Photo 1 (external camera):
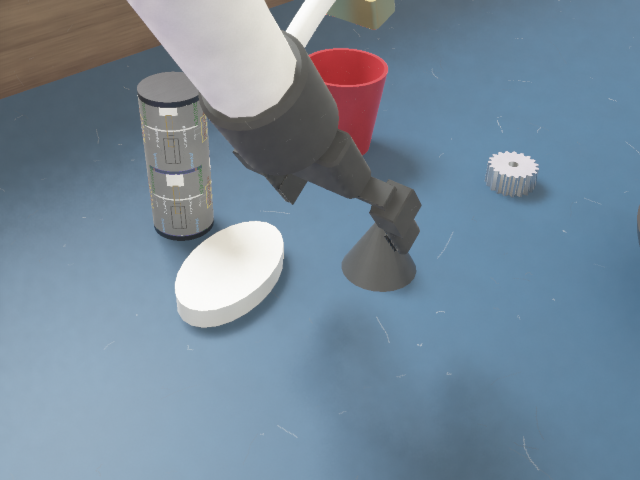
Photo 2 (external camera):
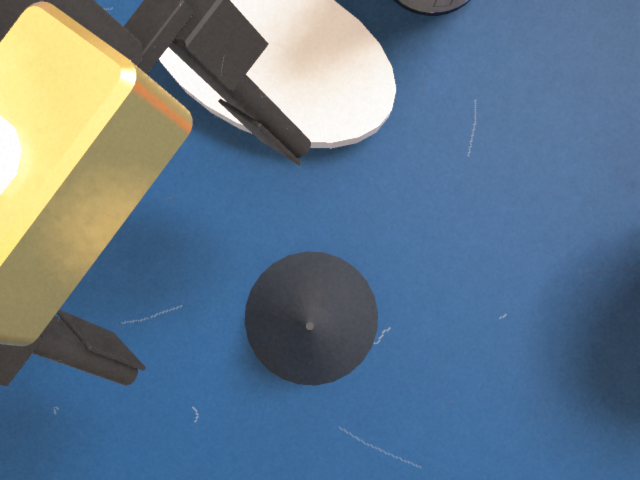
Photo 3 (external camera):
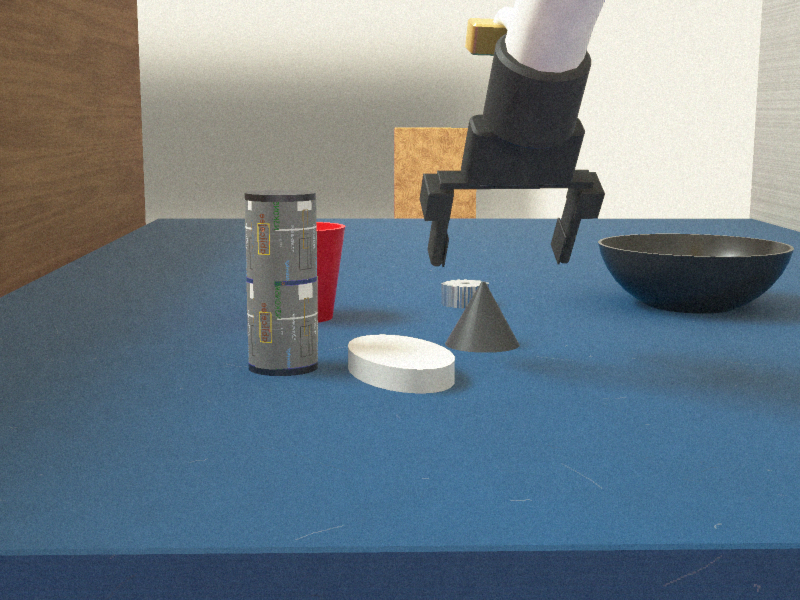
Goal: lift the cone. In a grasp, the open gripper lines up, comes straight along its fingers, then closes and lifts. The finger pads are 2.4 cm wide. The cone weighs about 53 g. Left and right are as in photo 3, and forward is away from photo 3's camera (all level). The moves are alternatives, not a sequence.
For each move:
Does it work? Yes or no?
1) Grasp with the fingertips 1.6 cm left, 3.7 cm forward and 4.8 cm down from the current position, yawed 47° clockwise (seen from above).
No
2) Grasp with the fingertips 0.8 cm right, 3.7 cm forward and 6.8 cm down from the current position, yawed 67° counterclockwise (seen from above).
No
